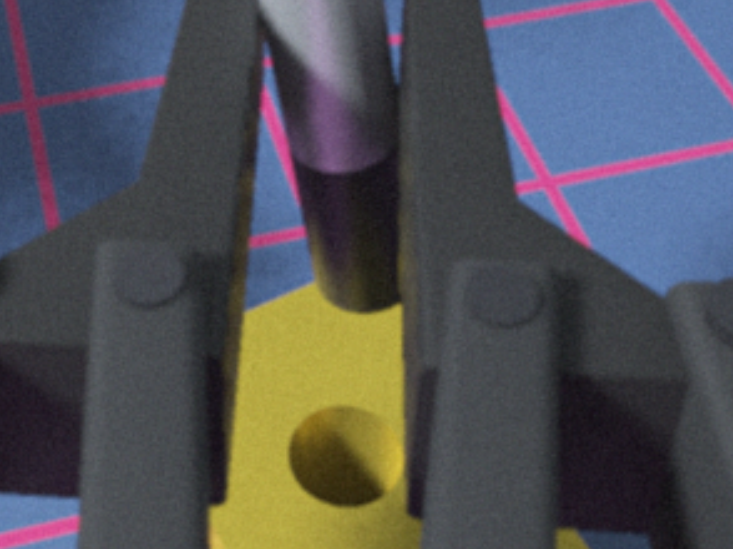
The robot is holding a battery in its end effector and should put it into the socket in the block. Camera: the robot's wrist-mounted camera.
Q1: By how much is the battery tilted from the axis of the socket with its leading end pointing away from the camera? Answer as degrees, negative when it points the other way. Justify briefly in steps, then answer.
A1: If it were straight, the battery would be seen about 41° from end-on
It's seen about 40° from end-on
Its rear end leans 41 - 40 = 1° towards the camera, so its leading end points away from the camera
Answer: 1

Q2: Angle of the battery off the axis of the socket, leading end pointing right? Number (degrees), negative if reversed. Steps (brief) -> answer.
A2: Leading end at (368, 271)
30 mm back along its center line: (327, 35)
If it were straight, that would be at (382, 31)
The difference has a component of 54.5 px left
At about 11.8 px/mm, that's 54.5 / 11.8 = 4.6 mm
Its rear end leans asin(4.6 / 30) = 9° that way, so its leading end points right
Answer: 9

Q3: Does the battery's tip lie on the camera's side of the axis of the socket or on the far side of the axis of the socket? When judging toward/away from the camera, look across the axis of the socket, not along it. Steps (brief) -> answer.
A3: Leading end at (368, 271), socket at (344, 455)
Gap along the axis ≈ 20.5 mm
Pushed straight in, it lands at (360, 407)
Its miss has a component of 49.2 px away from the camera
Scale that way ≈ 8.66 px/mm
Offset = 49.2 / 8.66 = 5.7 mm
Answer: far side

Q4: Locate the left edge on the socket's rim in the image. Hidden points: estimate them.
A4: (288, 449)

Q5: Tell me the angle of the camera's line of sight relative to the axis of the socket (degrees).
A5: 35
